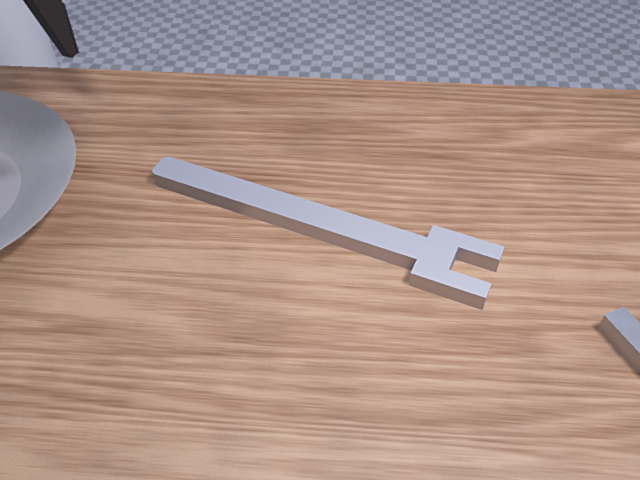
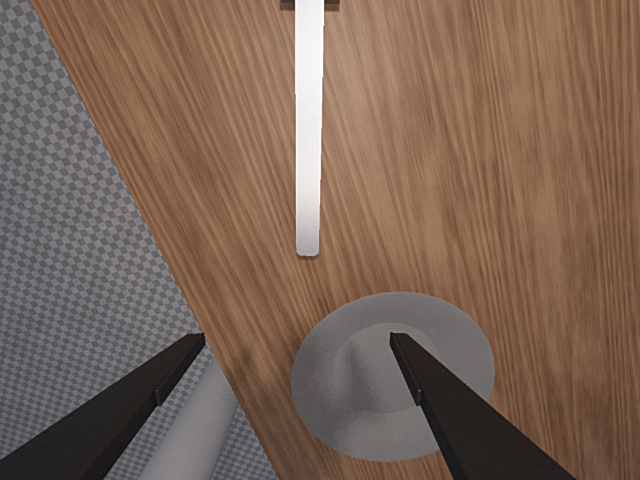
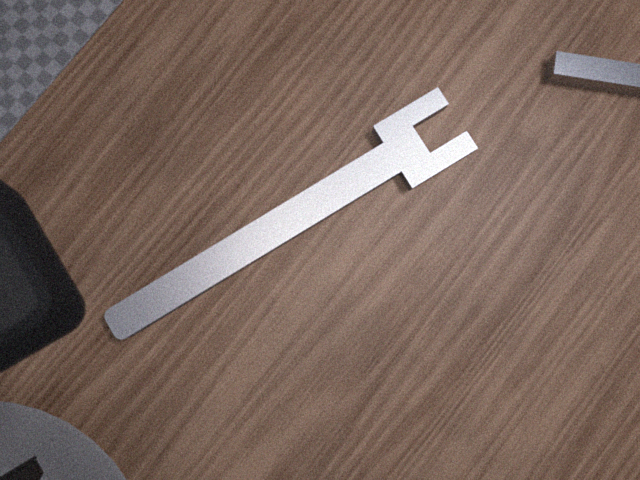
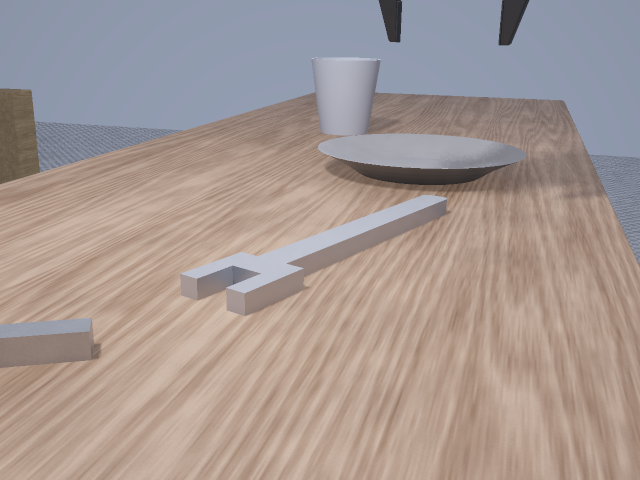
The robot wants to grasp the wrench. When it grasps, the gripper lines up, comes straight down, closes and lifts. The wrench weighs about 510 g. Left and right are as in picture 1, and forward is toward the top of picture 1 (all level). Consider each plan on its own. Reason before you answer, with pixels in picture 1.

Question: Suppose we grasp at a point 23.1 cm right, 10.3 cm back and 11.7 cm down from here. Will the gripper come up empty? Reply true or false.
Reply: Open fingertips: (492, 333) and (521, 239)
Their height above the table: 0.6 cm
Way in: clear.
Between the pads: nothing. They close 0.5 cm to the side of it.
Answer: true

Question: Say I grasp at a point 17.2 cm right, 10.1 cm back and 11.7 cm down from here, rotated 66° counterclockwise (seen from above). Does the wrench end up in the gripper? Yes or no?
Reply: Open fingertips: (363, 245) and (462, 319)
Their height above the table: 0.6 cm
Way in: a finger hits the wrench at (367, 237).
Answer: No

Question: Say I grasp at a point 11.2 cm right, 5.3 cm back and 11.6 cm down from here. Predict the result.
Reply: Open fingertips: (286, 265) and (334, 185)
Their height above the table: 0.7 cm
Way in: clear.
The fingers overlap it by 0.5 cm from their tips.
Width at the pads: 1.9 cm
Once gripped, the pads press on it head-on.
Weight: about 510 g
Center of mass: (329, 224), 1.1 cm horizontally from the middle of where it's gripped
The pads can hold that.
Answer: It's held firmly, and lifts cleanly.
